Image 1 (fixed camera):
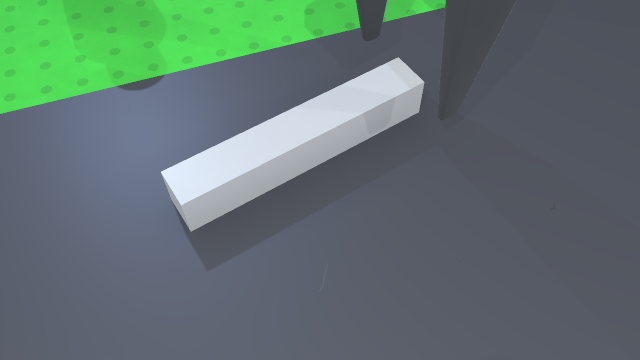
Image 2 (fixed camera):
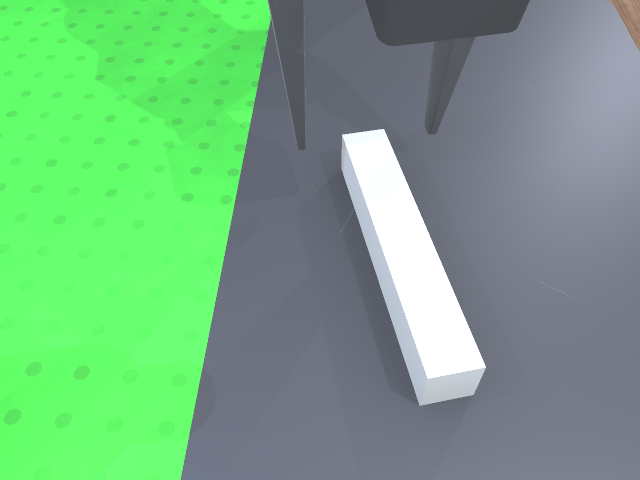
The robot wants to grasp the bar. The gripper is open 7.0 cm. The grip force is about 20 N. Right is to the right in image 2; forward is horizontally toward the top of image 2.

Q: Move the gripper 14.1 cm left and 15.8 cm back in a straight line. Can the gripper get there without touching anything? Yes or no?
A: No
